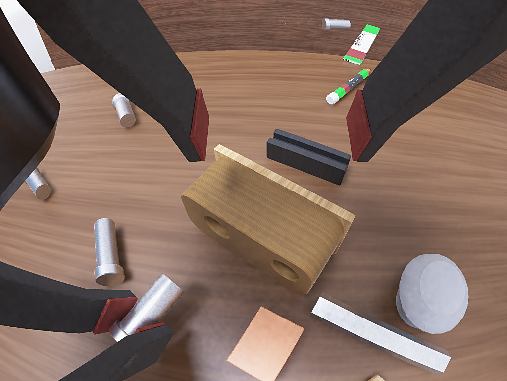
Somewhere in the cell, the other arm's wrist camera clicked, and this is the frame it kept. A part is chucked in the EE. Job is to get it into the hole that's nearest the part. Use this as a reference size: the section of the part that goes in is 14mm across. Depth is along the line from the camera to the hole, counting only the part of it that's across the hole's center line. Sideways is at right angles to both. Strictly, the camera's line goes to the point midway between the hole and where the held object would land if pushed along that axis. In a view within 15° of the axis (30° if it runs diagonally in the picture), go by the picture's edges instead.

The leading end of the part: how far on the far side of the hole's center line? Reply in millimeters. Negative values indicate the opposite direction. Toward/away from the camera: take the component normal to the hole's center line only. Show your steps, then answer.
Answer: Tip at (173, 282), hole at (216, 227)
Gap along the axis ≈ 35.5 mm
Pushed straight in, it lands at (220, 229)
Its miss has a component of 1.1 px closer to the camera
Scale that way ≈ 0.59 px/mm
Offset = 1.1 / 0.59 = 1.9 mm
Answer: -1.9

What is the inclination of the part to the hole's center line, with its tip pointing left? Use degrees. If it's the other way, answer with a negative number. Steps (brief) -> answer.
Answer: Tip at (173, 282)
30 mm back along its center line: (133, 329)
If it were straight, that would be at (132, 329)
The difference has a component of 1.1 px right
At about 2.19 px/mm, that's 1.1 / 2.19 = 0.5 mm
Its back end leans asin(0.5 / 30) = 1° that way, so its tip points left
Answer: 1

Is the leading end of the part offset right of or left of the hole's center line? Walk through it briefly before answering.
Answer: Tip at (173, 282), hole at (216, 227)
Gap along the axis ≈ 35.5 mm
Pushed straight in, it lands at (220, 229)
Its miss has a component of 4.4 px right
Scale that way ≈ 1.98 px/mm
Offset = 4.4 / 1.98 = 2.2 mm
Answer: Right

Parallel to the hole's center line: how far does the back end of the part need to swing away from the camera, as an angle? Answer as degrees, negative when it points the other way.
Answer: -2
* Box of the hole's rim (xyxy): [205, 217, 227, 237]
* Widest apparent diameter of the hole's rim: 29 px
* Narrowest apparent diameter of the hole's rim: 9 px
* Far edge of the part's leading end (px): (173, 282)
